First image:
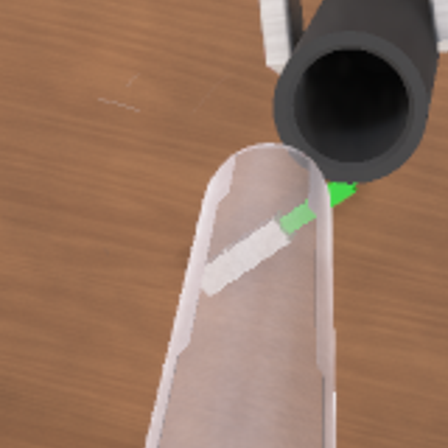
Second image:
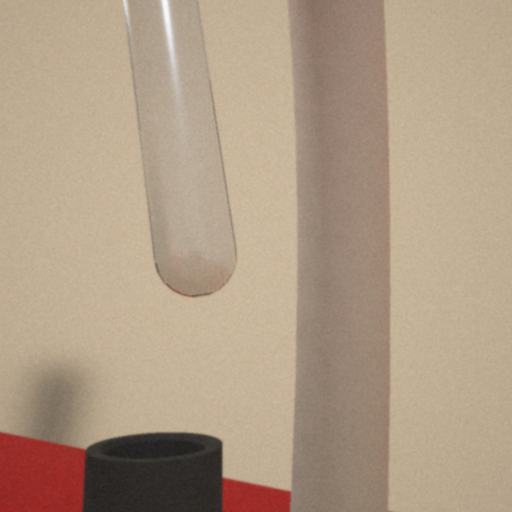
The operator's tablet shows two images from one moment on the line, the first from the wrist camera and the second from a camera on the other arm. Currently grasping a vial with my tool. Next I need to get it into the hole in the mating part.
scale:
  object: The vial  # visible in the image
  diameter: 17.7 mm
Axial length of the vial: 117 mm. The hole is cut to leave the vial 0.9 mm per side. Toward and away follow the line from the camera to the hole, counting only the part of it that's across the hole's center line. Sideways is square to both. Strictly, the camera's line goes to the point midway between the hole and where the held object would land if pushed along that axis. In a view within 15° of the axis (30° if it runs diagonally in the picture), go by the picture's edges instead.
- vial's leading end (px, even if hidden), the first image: x=269, y=187
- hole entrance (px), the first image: x=350, y=107
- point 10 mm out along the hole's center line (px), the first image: x=342, y=128
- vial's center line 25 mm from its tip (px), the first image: x=261, y=258
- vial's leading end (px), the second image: x=201, y=296
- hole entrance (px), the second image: x=155, y=445
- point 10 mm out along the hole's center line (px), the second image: x=157, y=391
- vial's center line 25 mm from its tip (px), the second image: x=185, y=182
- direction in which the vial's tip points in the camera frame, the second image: [0.16, 0.97, -0.20]
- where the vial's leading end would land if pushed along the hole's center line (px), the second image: x=200, y=443
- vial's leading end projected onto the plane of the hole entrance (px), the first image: x=300, y=120
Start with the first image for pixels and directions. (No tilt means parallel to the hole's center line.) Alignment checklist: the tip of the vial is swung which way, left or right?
left
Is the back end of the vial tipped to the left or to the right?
right
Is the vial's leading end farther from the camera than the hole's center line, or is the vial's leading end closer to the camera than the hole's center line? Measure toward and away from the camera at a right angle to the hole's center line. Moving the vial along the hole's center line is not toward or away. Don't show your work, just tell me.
farther
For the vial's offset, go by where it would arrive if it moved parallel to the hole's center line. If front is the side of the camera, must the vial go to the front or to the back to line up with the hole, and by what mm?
To the front, 5.3 mm.
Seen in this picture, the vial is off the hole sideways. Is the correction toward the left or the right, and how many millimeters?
Toward the right, 6.8 mm
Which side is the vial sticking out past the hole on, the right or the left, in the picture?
left
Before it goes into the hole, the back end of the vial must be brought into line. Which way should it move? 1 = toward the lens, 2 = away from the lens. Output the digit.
2
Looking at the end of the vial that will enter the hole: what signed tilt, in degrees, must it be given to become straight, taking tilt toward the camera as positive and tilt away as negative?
5°
